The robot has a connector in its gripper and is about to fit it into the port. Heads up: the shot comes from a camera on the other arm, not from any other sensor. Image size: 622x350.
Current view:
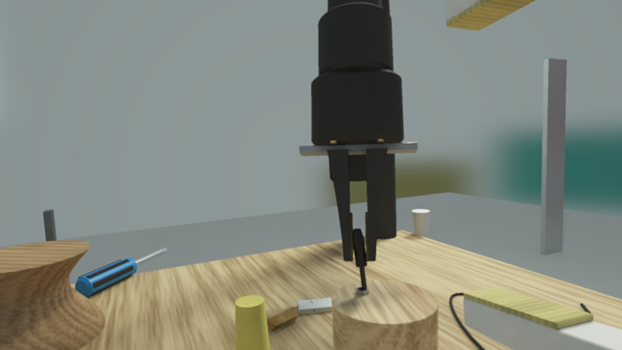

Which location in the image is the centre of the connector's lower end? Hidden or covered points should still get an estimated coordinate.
(364, 288)
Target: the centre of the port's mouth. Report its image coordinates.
(362, 289)
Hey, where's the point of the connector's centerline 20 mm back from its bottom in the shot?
(361, 262)
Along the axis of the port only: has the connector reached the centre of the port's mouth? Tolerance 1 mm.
Yes
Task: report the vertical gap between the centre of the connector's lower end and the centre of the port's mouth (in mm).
0.3
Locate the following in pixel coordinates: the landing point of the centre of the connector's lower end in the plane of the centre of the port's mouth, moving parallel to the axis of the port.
(364, 288)
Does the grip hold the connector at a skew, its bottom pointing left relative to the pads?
No
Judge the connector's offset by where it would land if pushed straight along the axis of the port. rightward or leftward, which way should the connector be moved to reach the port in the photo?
leftward
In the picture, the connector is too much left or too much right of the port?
Too much right
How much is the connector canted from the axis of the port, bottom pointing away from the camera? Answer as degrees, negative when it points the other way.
2
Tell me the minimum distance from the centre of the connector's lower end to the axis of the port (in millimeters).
1.9
